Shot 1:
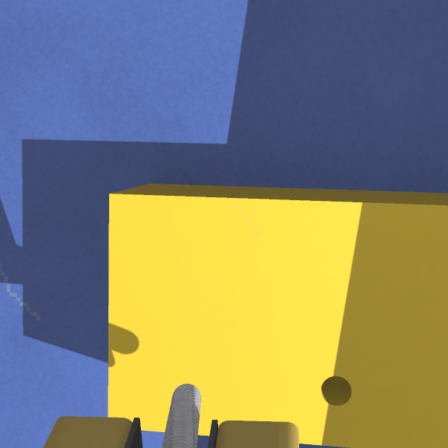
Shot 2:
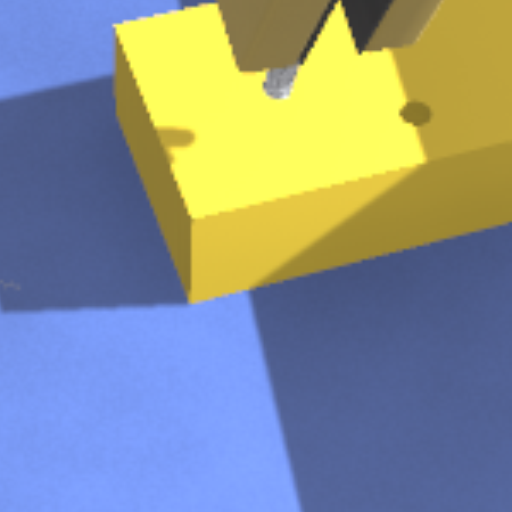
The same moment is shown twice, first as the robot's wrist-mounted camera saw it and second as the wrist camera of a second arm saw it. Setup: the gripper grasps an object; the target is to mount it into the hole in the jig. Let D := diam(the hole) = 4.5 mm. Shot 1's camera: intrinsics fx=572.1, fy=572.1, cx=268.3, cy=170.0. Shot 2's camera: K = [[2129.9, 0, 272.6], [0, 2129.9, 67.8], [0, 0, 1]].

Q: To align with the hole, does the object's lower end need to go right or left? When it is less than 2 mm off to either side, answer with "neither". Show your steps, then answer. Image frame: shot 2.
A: Tip at (276, 90), hole at (415, 113)
Gap along the axis ≈ 9.5 mm
Pushed straight in, it lands at (273, 135)
Its miss has a component of 138.9 px left
Scale that way ≈ 7.24 px/mm
Offset = 138.9 / 7.24 = 19.2 mm
Answer: right
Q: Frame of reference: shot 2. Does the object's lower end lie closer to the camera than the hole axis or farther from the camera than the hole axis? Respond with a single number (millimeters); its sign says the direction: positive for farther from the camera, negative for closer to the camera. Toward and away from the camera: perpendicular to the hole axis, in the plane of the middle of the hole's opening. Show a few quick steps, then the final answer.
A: Shot 2: tip at (276, 90), hole at (415, 113)
Shot 1: tip at (186, 397), hole at (336, 391)
Let g be the gap along the axis, d the offset away from shot 2's camera, and s the offset to the right in shot 2
s ≈ -19.2 mm
In shot 2 it looks 0.5 mm out along the axis: 0.66 g + 0.75 d + 0.04 s = 0.5
In shot 1 it looks 1.6 mm out along the axis: 0.41 g - 0.81 d + 0.41 s = 1.6
Solving: g = 9.7 mm, d = -6.8 mm
Answer: -6.8
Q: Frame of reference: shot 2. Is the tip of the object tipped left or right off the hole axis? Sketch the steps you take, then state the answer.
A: Tip at (276, 90)
10 mm back along its center line: (293, 37)
If it were straight, that would be at (279, 39)
The difference has a component of 13.4 px right
At about 7.65 px/mm, that's 13.4 / 7.65 = 1.8 mm
Its back end leans asin(1.8 / 10) = 10° that way, so its tip points left
Answer: left
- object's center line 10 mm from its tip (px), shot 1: (181, 435)
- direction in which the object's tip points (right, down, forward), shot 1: [-0.08, -0.07, 0.99]
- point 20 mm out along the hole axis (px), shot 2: (429, 14)
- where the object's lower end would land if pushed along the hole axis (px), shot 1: (202, 368)
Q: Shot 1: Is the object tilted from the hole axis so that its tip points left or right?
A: left
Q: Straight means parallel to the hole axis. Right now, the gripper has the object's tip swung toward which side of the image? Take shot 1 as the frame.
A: Left
